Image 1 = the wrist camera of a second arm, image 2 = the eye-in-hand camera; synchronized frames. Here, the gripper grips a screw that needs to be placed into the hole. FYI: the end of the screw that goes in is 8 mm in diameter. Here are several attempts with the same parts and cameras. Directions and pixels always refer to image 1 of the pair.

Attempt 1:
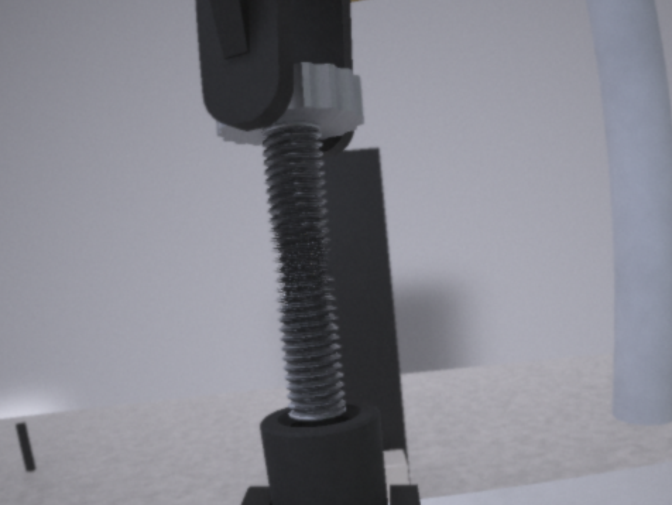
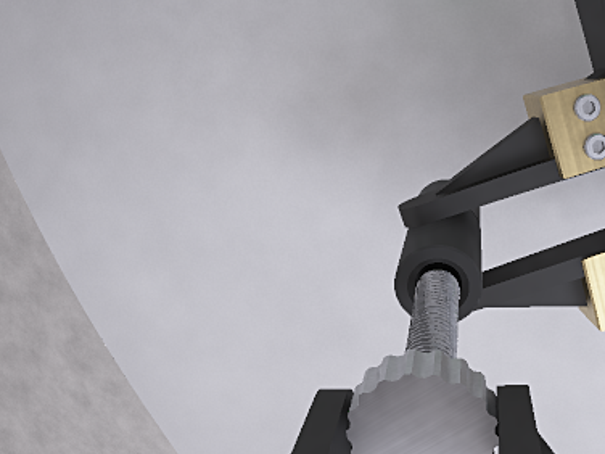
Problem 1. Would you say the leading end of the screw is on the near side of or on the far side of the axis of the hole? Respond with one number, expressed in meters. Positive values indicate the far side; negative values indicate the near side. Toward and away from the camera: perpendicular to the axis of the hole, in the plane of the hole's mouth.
0.0001
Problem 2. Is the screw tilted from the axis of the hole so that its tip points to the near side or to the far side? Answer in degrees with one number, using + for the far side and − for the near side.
0
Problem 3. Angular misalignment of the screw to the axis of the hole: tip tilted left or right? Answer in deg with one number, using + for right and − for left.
0
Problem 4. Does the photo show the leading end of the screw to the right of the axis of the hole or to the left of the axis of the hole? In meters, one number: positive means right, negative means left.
-0.0001
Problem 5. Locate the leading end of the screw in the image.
(318, 413)

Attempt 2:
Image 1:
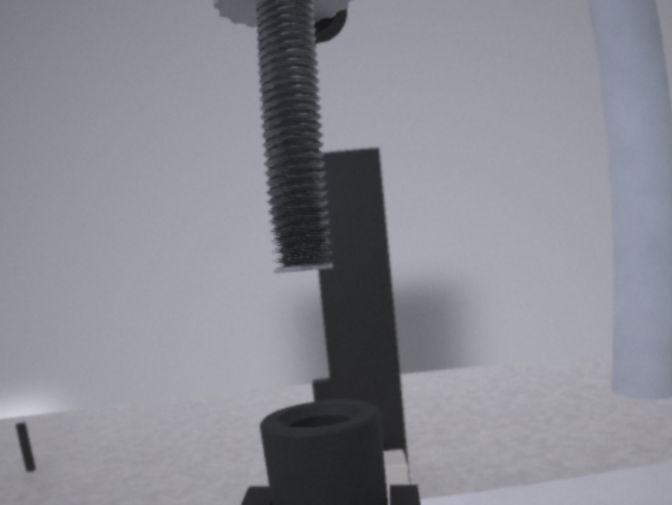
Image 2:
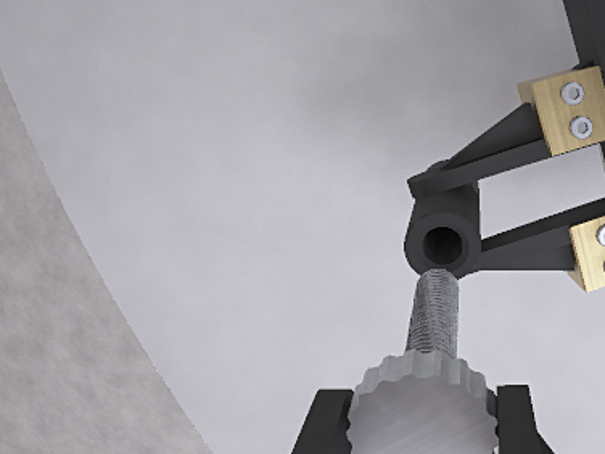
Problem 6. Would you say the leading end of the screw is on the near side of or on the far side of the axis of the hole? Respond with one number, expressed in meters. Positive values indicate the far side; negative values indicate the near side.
0.0000
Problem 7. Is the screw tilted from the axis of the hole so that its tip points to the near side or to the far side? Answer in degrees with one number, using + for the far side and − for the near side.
0
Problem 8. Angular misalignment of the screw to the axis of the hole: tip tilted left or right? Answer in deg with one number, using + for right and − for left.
0
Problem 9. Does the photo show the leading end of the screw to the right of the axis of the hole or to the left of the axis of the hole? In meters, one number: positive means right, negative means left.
0.0000
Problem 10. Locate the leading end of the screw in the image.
(303, 270)

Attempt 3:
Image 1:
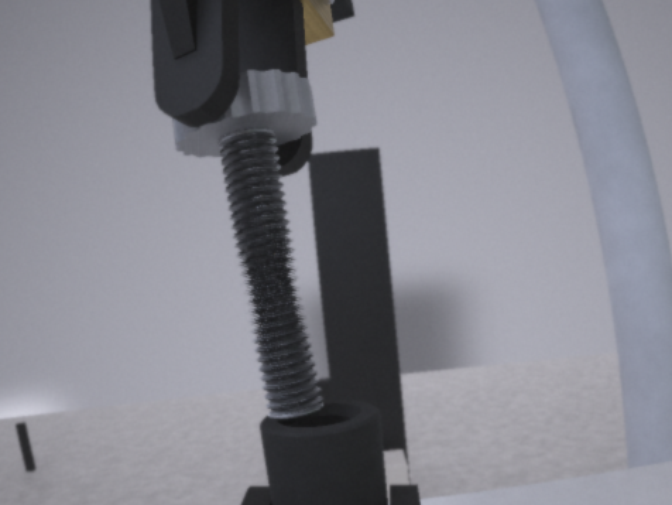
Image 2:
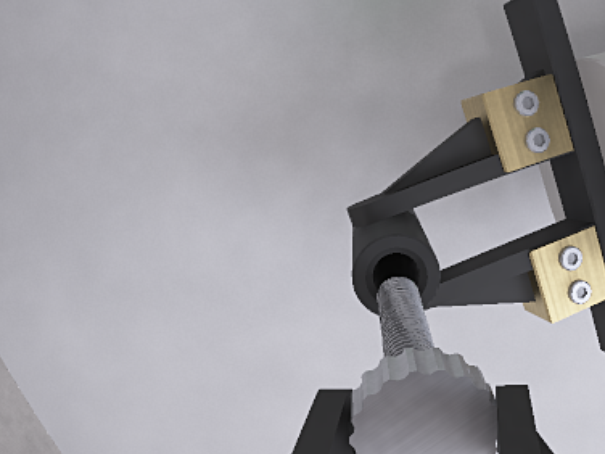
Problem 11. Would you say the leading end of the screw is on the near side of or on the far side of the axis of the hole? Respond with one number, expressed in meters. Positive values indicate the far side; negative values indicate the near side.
0.0013
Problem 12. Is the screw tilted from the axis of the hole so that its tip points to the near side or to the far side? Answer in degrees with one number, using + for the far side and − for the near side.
-2
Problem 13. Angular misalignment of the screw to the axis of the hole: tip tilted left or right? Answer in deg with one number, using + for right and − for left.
5
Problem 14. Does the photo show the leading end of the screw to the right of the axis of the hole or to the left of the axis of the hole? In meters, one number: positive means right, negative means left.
-0.0030
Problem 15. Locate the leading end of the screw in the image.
(296, 411)
